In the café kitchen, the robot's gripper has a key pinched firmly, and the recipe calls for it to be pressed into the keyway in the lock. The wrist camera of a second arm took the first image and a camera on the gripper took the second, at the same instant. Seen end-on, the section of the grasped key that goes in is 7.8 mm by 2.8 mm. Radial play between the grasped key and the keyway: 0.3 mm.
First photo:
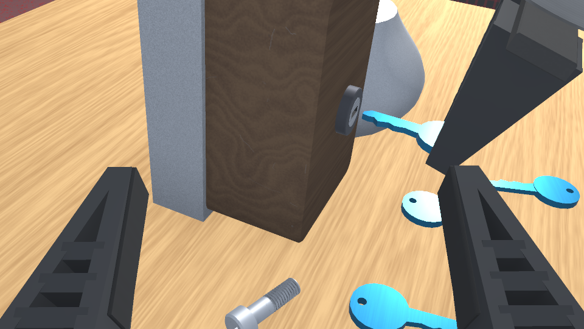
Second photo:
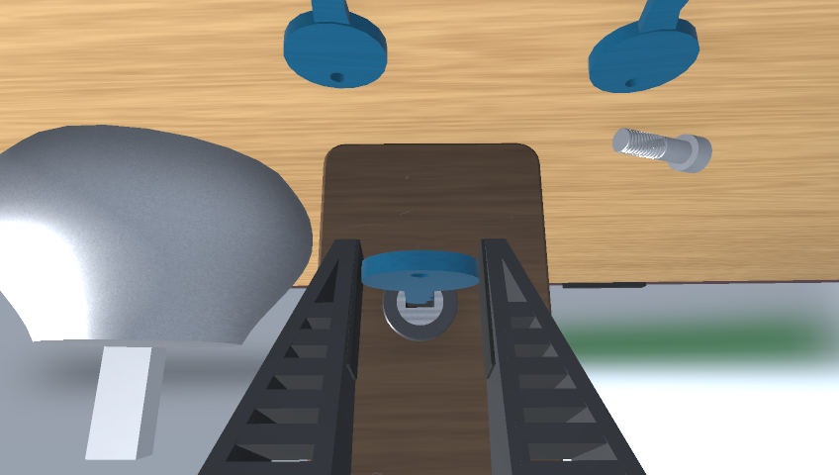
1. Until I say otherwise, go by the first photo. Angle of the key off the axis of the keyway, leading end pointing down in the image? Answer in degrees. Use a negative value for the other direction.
0
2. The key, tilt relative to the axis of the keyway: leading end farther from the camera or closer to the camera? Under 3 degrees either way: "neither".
neither
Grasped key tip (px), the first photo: [362, 115]
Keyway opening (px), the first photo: [354, 112]
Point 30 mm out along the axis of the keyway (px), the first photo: [419, 131]
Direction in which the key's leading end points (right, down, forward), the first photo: [-0.91, -0.31, 0.28]
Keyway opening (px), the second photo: [420, 301]
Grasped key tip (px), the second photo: [420, 299]
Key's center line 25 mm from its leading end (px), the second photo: [420, 283]
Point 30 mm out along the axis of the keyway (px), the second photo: [420, 284]
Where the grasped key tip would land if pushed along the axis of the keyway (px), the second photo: [420, 301]
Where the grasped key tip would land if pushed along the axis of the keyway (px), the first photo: [354, 112]
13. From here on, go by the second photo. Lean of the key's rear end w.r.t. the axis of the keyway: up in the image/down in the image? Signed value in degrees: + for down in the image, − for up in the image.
0
